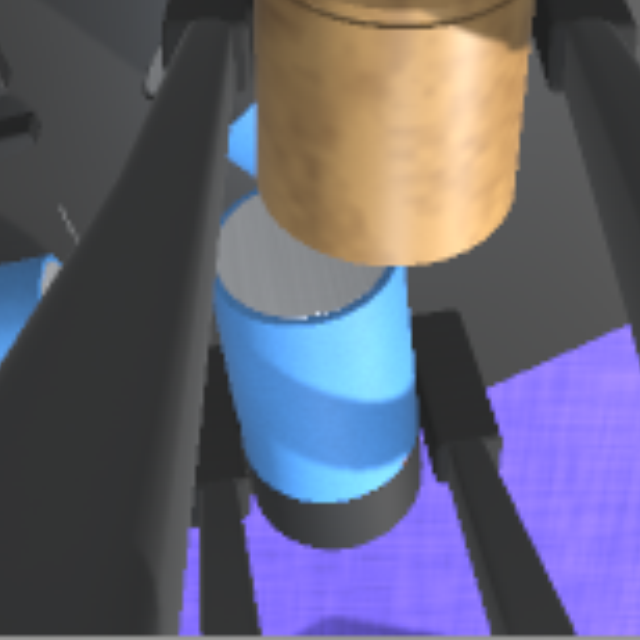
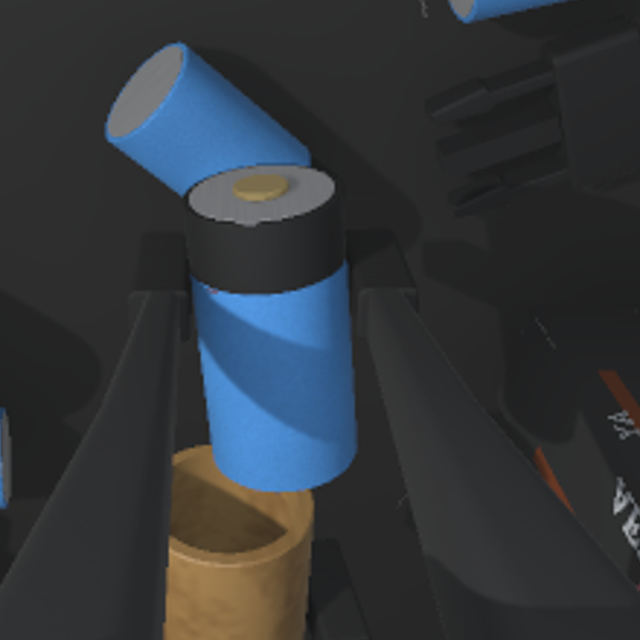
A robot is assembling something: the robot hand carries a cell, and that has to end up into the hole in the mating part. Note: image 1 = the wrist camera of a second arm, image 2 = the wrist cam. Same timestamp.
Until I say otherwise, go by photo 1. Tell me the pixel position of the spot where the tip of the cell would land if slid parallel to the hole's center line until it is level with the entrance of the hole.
(303, 179)

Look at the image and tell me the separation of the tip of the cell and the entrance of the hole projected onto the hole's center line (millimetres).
11.3 mm

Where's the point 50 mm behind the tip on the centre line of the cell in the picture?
(337, 471)

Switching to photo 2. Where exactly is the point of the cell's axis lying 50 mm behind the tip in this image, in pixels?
(261, 191)

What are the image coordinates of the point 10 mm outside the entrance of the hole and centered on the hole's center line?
(226, 456)

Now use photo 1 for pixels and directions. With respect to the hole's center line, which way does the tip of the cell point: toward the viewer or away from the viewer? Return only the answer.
toward

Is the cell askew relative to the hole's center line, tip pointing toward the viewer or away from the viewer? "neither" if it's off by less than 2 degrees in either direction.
toward

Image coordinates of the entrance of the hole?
(385, 176)

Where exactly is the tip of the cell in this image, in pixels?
(302, 245)

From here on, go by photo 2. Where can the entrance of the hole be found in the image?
(225, 499)

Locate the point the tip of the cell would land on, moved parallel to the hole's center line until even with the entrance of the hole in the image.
(281, 495)

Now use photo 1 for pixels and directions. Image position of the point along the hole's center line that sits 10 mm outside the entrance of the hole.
(382, 234)

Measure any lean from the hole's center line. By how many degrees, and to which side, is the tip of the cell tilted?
6° to the left

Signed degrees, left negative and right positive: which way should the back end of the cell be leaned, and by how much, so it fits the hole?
-6°

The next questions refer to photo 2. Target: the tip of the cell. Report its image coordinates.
(284, 447)

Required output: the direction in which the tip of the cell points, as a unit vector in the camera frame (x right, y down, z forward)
[0.11, 0.91, 0.40]
